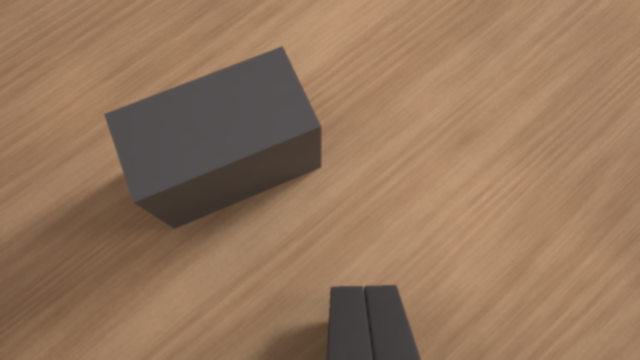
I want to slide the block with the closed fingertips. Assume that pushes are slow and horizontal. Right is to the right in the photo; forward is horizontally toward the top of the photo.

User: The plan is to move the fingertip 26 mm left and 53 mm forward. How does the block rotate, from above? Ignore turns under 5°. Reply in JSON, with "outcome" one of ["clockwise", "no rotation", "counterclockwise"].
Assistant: {"outcome": "counterclockwise"}

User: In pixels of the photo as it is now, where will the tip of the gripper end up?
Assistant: (263, 99)

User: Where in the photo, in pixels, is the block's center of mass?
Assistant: (224, 143)

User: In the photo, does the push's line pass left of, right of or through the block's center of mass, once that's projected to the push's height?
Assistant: Right of it
